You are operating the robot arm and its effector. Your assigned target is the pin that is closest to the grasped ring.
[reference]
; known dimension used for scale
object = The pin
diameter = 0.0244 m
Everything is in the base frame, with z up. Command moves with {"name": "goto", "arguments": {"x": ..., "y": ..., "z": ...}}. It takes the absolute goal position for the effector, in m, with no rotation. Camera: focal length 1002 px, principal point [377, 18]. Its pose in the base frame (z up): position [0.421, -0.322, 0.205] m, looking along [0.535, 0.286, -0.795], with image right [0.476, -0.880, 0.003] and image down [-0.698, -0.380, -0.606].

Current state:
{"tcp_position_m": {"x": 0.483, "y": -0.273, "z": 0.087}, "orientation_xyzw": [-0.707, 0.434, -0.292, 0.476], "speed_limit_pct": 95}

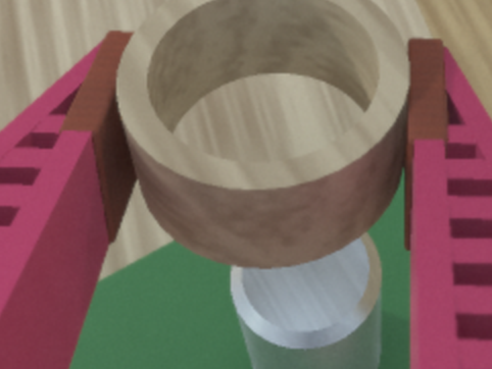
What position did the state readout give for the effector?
{"x": 0.483, "y": -0.273, "z": 0.087}
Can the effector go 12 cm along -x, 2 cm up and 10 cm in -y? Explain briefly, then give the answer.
Now at {"x": 0.483, "y": -0.273, "z": 0.087}
Move by {"x": -0.120, "y": -0.100, "z": 0.020}
x: 0.483 - 0.120 = 0.363
y: -0.273 - 0.100 = -0.373
z: 0.087 + 0.020 = 0.107
=> {"name": "goto", "arguments": {"x": 0.363, "y": -0.373, "z": 0.107}}
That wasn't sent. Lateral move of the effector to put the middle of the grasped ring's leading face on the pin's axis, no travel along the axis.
{"name": "goto", "arguments": {"x": 0.481, "y": -0.277, "z": 0.087}}
